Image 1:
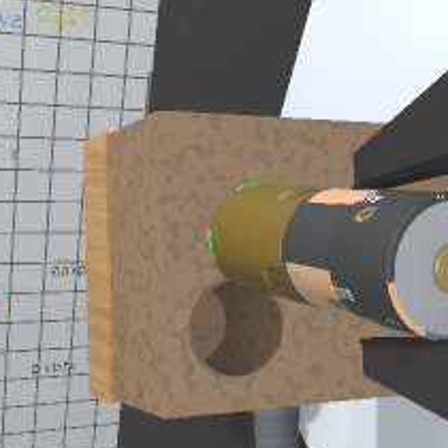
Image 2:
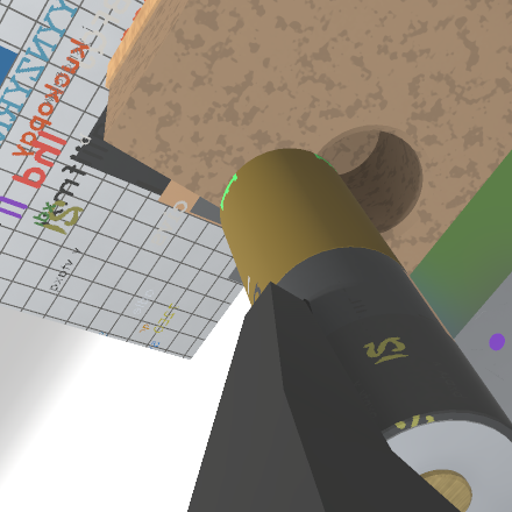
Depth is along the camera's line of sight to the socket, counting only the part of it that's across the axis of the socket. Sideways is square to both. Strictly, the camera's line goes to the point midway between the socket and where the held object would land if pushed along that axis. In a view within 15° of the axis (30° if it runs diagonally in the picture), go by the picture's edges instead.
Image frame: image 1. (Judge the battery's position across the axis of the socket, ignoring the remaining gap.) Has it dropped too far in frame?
No
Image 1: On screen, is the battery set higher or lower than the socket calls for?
higher
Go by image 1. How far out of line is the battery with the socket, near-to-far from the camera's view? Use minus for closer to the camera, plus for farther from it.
-6.6 mm
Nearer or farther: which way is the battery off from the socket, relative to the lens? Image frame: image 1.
Nearer
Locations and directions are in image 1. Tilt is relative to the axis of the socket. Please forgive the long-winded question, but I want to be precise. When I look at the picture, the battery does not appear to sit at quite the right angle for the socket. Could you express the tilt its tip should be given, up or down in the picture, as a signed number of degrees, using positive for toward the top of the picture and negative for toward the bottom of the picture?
-6°
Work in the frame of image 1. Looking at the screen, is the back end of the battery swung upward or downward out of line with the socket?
downward
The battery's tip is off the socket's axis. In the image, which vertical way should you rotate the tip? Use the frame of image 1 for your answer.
Down
